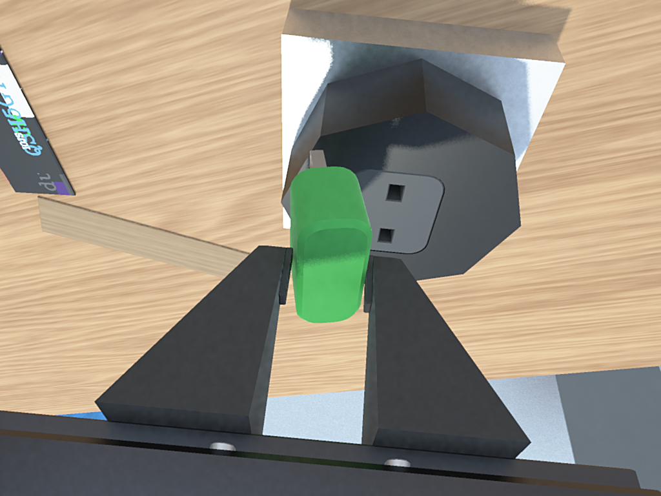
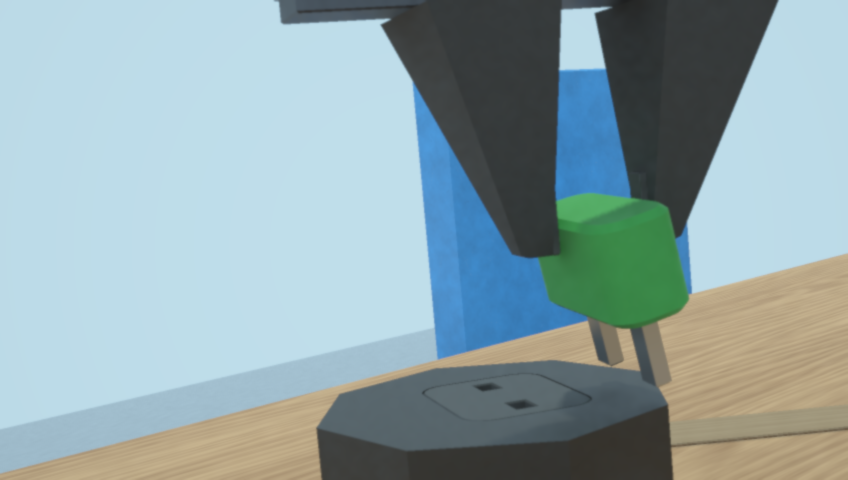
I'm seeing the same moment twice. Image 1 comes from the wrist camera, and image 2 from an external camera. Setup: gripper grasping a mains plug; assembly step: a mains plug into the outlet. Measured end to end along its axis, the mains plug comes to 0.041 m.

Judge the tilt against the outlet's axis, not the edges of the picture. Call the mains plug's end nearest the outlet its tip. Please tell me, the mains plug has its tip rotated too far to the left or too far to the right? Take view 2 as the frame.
Too far to the right.

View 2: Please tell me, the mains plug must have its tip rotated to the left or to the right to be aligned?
To the left.

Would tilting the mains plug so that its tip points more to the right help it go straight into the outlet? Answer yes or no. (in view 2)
no

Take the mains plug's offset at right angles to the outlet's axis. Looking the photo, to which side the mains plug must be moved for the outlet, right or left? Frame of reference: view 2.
Left

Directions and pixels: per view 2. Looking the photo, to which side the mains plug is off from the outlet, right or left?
Right

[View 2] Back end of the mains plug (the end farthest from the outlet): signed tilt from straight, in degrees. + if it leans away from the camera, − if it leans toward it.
-8°

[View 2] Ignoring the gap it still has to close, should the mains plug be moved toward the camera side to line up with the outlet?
No

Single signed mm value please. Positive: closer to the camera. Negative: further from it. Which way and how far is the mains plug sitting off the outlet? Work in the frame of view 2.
2.7

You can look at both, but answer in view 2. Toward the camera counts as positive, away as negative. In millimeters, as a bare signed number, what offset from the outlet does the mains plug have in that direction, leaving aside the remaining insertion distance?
2.7
